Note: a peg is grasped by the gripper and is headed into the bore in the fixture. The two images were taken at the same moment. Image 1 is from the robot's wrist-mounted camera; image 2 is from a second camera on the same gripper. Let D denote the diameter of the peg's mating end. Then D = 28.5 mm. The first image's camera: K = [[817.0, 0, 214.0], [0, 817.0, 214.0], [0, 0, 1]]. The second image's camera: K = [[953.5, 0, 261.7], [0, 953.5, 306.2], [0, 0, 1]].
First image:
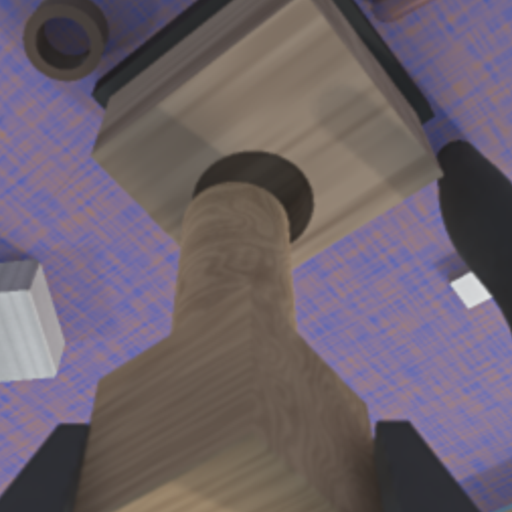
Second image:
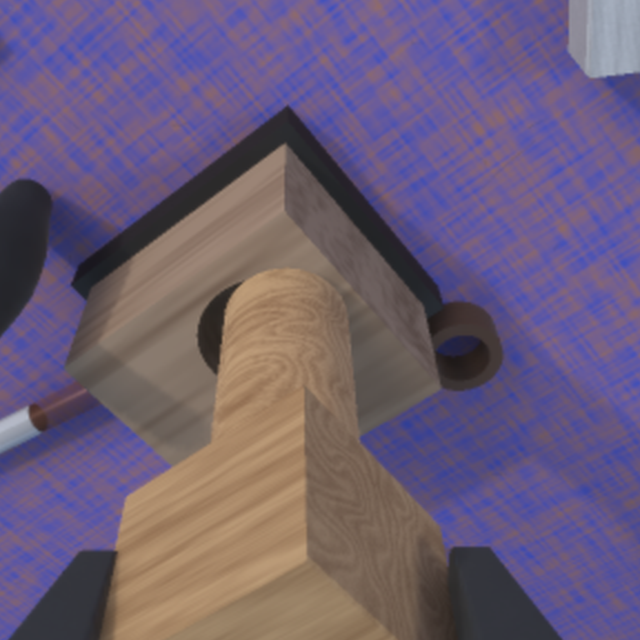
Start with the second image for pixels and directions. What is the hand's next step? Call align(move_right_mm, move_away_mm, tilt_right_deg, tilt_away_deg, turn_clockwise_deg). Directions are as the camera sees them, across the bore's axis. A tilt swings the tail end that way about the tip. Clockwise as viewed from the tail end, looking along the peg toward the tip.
align(-4.5, 6.1, 0, 1, 0)
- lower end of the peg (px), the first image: (235, 228)
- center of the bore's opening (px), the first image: (252, 205)
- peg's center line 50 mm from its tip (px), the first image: (233, 352)
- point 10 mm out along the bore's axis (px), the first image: (253, 225)
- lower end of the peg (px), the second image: (286, 322)
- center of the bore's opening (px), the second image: (266, 338)
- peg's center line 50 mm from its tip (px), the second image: (284, 466)
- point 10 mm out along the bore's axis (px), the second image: (265, 362)
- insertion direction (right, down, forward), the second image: [0.03, -0.53, 0.85]
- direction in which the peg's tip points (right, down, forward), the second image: [0.03, -0.52, 0.85]
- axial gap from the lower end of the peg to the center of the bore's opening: 2 mm
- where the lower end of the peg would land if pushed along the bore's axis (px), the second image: (286, 317)
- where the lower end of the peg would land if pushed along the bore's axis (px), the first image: (235, 223)
